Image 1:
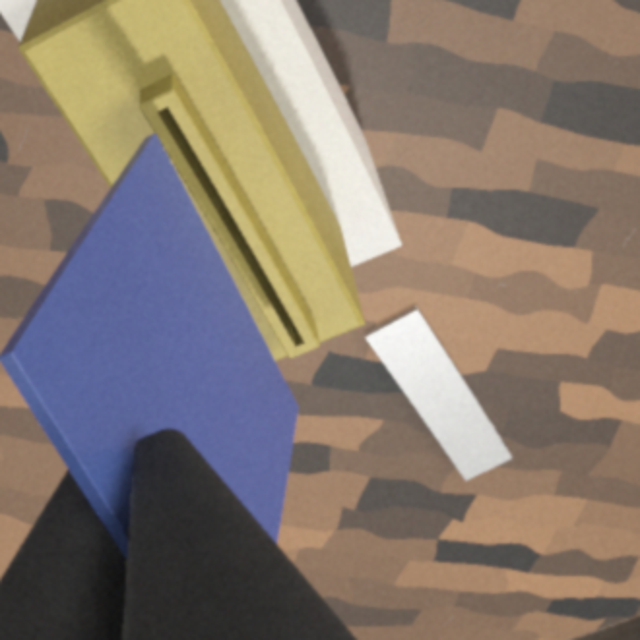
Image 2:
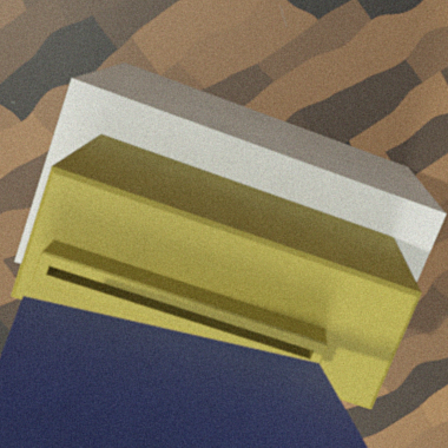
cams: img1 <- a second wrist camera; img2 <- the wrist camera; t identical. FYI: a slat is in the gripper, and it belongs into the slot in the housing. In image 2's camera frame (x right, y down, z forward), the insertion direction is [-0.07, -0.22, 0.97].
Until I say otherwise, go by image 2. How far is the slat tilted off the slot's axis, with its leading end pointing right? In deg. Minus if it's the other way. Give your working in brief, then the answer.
Leading end at (180, 335)
30 mm back along its center line: (193, 410)
If it were straight, that would be at (154, 416)
The difference has a component of 35.7 px right
At about 6.01 px/mm, that's 35.7 / 6.01 = 5.9 mm
Its rear end leans asin(5.9 / 30) = 11° that way, so its leading end points left
Final answer: -11
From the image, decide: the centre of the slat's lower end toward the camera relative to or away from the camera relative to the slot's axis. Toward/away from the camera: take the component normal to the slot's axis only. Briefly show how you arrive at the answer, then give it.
Image 2: leading end at (180, 335), slot at (183, 313)
Image 1: leading end at (226, 277), slot at (236, 234)
Let g be the gap along the axis, d the offset away from image 2's camera, and s the offset to the right in image 2
s ≈ 0.8 mm
In image 2 it looks 4.4 mm out along the axis: 0.43 g + 0.9 d - 0.01 s = 4.4
In image 1 it looks 8.2 mm out along the axis: 0.5 g - 0.35 d - 0.79 s = 8.2
Solving: g = 15.8 mm, d = -2.7 mm
Final answer: Toward
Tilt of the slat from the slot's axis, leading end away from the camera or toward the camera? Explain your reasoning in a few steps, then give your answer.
Leading end at (180, 335)
30 mm back along its center line: (193, 410)
If it were straight, that would be at (154, 416)
The difference has a component of 13.7 px toward the camera
At about 5.43 px/mm, that's 13.7 / 5.43 = 2.5 mm
Its rear end leans asin(2.5 / 30) = 5° that way, so its leading end points away from the camera
Final answer: Away
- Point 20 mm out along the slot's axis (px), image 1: (241, 287)
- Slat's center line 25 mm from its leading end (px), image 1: (207, 337)
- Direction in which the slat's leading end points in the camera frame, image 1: [0.20, -0.54, 0.82]
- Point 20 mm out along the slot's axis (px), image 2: (169, 355)
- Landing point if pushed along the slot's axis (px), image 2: (190, 305)
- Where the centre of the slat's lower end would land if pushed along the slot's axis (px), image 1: (223, 236)
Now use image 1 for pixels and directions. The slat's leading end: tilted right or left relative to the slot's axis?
Right
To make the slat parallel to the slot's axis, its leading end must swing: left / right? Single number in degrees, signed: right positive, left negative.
-9
